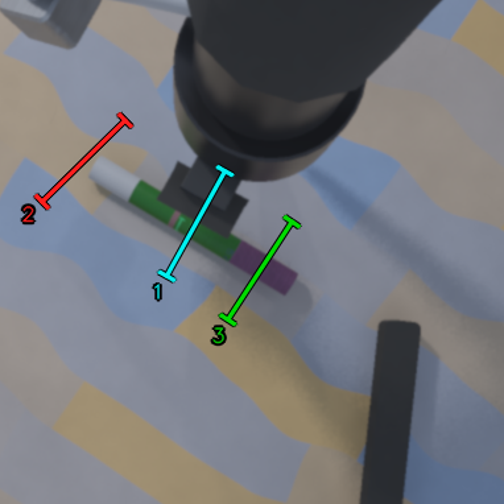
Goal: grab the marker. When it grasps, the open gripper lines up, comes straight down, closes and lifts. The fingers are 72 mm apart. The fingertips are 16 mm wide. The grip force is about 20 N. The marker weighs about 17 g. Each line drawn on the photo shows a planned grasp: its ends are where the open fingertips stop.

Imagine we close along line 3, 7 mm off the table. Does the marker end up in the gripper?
Yes.
